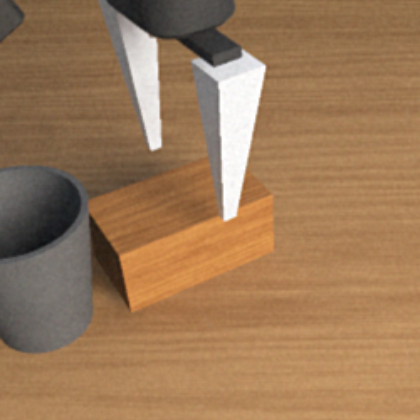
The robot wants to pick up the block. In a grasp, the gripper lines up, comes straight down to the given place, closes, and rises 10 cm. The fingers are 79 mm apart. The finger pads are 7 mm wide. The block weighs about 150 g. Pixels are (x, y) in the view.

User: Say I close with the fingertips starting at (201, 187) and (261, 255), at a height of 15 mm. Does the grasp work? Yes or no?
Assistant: Yes
